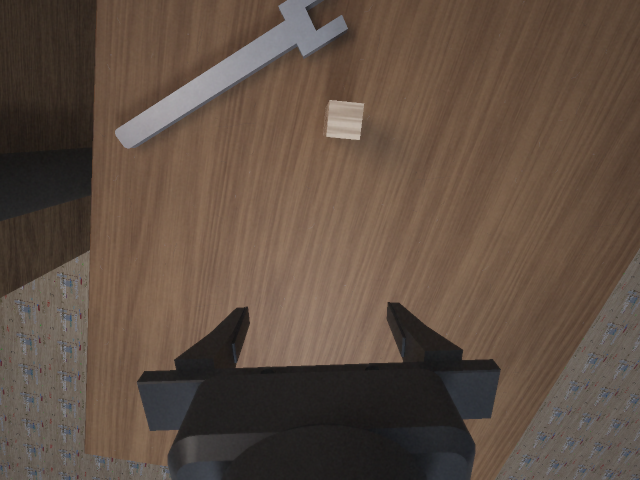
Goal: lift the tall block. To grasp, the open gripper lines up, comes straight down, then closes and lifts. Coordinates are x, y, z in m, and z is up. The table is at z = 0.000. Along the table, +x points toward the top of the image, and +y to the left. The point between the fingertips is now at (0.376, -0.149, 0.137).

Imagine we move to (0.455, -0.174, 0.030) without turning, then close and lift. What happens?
It's held firmly, and lifts cleanly.
